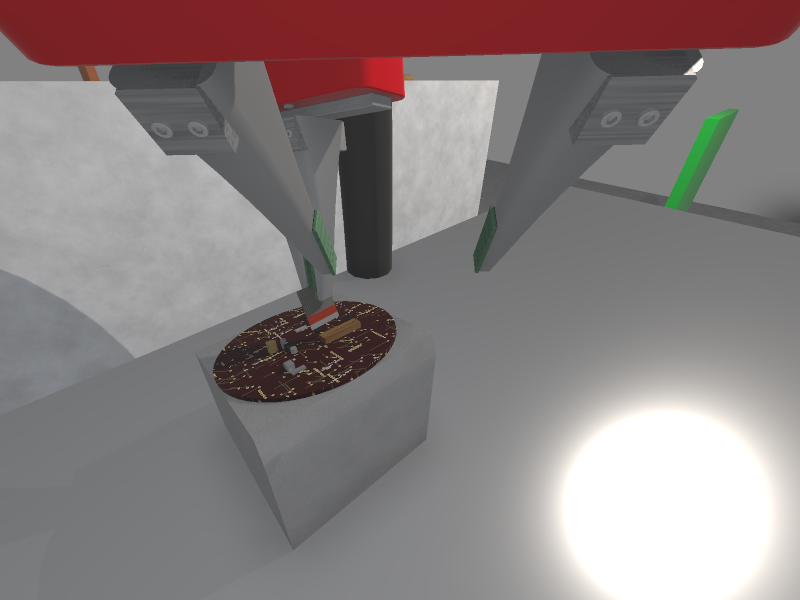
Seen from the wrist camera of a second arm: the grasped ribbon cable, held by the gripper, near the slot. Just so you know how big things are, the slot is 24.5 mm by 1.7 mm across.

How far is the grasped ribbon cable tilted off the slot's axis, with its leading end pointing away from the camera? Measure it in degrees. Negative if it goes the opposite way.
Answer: -6
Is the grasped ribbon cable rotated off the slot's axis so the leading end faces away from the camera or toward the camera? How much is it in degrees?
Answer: Toward, 6 deg
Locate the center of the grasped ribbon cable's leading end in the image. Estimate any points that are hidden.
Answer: (325, 322)
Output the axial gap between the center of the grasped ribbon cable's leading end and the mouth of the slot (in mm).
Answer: 7 mm
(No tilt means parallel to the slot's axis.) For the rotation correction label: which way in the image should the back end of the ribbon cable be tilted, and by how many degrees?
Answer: Right, 7°
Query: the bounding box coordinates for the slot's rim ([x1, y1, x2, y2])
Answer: [325, 321, 353, 334]
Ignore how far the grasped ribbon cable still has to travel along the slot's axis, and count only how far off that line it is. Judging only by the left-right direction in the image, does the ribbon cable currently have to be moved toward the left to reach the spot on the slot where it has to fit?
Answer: No
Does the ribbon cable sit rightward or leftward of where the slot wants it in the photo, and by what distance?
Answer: Leftward, 9 mm
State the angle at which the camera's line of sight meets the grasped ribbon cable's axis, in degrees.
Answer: 71 deg
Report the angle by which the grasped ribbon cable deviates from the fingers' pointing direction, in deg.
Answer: 12 deg
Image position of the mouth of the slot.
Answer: (339, 327)
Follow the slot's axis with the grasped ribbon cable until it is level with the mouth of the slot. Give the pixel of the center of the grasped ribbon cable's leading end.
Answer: (327, 331)
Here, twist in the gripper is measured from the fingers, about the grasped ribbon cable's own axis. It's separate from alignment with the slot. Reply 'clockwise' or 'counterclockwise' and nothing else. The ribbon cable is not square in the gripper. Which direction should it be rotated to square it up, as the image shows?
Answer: counterclockwise
